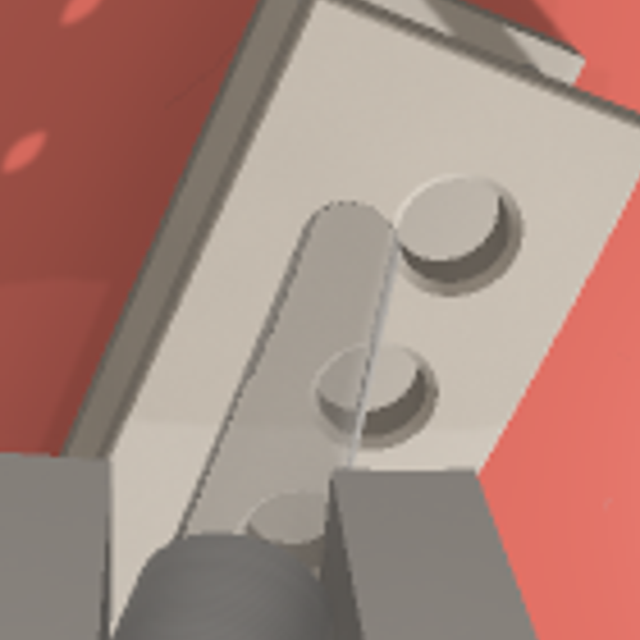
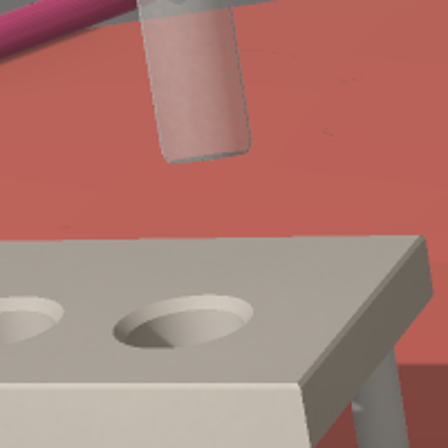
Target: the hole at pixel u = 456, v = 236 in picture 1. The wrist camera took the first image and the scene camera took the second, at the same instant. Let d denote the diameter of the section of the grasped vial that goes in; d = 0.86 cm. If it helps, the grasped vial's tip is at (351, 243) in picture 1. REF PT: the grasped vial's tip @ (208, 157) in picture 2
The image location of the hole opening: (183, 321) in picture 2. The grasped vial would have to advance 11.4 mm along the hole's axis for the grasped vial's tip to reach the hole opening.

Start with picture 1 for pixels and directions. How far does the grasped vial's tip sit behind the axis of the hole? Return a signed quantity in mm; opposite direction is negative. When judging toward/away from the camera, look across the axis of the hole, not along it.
-8.5
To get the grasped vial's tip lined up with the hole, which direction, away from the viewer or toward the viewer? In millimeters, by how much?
away, 8.5 mm
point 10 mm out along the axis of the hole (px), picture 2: (163, 218)
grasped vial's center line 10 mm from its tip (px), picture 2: (191, 48)
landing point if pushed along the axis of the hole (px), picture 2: (228, 271)
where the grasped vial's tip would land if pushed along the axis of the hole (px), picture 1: (337, 193)
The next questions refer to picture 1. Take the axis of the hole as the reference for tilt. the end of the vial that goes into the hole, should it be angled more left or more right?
left
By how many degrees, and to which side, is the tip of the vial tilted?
12° to the right
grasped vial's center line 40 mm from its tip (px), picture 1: (267, 509)
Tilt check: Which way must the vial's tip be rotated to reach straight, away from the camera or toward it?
The tip must be rotated 6° toward the camera.
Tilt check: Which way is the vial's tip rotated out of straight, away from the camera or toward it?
The tip is rotated 6° away from the camera.
